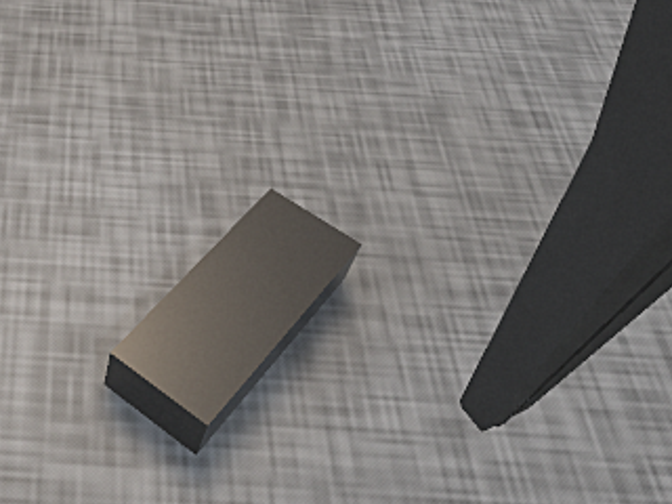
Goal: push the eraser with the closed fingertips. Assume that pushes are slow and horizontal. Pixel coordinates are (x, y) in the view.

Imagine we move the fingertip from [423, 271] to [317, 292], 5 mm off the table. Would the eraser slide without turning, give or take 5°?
No.
